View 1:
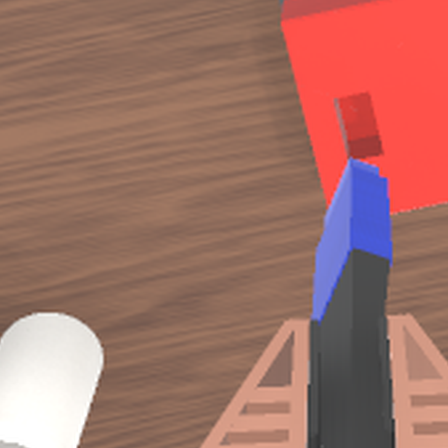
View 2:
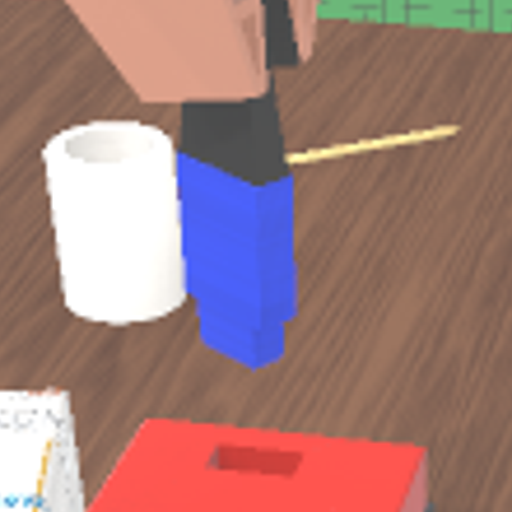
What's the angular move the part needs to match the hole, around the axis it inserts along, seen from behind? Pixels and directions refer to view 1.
33 degrees counterclockwise

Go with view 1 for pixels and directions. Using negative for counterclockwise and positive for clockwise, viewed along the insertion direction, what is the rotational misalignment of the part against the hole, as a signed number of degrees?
+33°

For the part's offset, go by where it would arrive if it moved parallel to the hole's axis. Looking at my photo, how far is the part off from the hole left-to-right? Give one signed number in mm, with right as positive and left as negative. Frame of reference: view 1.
-1.6 mm

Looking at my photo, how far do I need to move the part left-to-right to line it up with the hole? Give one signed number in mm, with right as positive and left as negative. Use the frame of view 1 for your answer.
+1.6 mm

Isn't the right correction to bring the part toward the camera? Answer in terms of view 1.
Yes

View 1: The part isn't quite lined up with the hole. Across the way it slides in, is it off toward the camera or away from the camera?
away

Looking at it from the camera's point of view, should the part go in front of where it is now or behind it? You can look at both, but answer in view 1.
front

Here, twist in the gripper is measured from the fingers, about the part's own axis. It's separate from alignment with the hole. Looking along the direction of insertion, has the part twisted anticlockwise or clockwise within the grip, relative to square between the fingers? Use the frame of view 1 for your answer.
clockwise

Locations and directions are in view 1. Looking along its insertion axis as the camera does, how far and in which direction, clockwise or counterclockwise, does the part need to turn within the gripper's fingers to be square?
It needs to turn 22° counterclockwise in the fingers.
